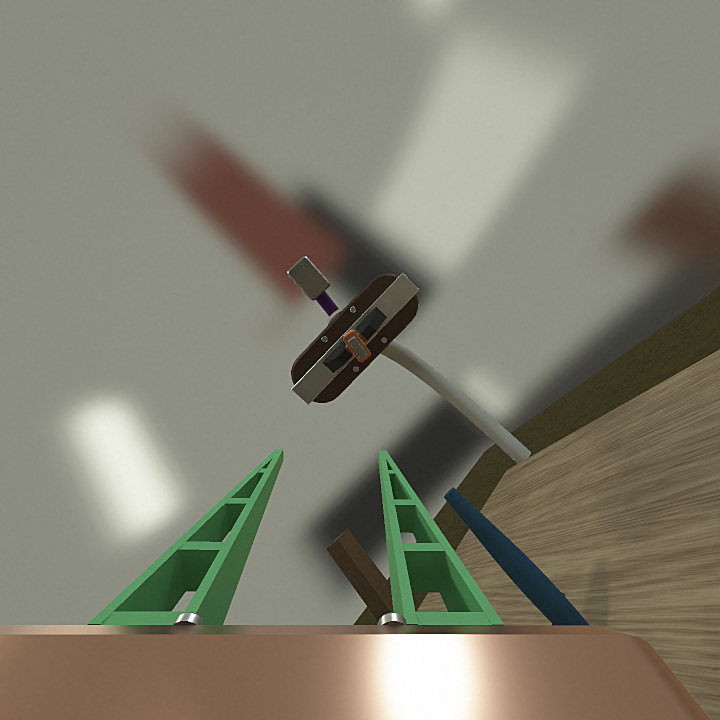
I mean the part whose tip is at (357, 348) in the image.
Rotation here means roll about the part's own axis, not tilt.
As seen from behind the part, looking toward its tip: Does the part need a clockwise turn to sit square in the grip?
Yes

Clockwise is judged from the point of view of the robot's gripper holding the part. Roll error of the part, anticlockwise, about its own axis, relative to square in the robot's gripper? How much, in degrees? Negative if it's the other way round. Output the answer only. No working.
+9.7
